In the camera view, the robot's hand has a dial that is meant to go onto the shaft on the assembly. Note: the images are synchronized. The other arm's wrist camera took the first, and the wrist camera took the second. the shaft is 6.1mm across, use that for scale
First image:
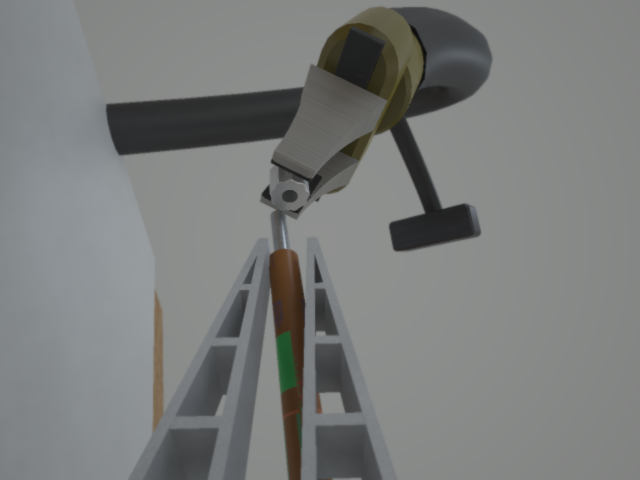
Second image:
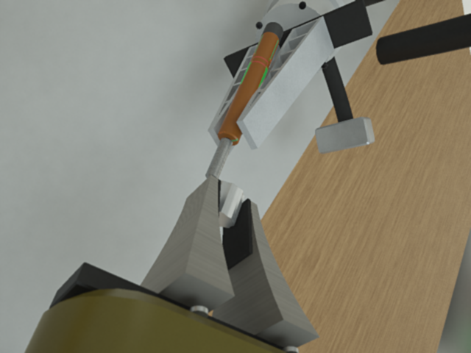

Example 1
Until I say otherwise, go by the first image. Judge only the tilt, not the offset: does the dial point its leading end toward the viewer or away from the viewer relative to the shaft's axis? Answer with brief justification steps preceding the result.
Leading end at (289,196)
10 mm back along its center line: (288,181)
If it were straight, that would be at (287,180)
The difference has a component of 1.2 px away from the viewer
At about 1.89 px/mm, that's 1.2 / 1.89 = 0.6 mm
Its rear end leans asin(0.6 / 10) = 3° that way, so its leading end points toward the viewer
Answer: toward
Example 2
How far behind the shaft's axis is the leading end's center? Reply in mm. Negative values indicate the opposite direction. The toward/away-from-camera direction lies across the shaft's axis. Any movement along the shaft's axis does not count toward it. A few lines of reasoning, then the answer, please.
The first image: leading end at (289,196), shaft at (277,213)
The second image: leading end at (228,190), shaft at (210,180)
Let g be the gap along the axis, d the offset away from the first image's camera, and s the offset to the right in the first image
s ≈ 5.7 mm
In the first image it looks 6.0 mm out along the axis: 0.7 g - 0.72 d + 0.02 s = 6.0
In the second image it looks 9.3 mm across the axis (right is positive): -0.73 d + 0.68 s = 9.3
Solving: g = 0.8 mm, d = -7.4 mm
Answer: -7.4
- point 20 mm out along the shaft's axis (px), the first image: (273,181)
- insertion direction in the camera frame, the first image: [0.16, 0.74, -0.66]
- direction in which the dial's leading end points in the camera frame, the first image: [0.09, 0.70, -0.71]
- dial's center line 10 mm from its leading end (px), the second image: (221,208)
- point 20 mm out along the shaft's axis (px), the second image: (193,219)
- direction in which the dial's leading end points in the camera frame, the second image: [0.31, -0.79, 0.52]
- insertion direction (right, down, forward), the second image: [0.32, -0.84, 0.44]
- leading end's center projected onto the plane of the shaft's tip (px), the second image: (228,188)
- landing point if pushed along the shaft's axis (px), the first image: (290,197)
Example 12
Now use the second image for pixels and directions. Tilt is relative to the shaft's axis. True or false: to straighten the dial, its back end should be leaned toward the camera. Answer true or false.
false
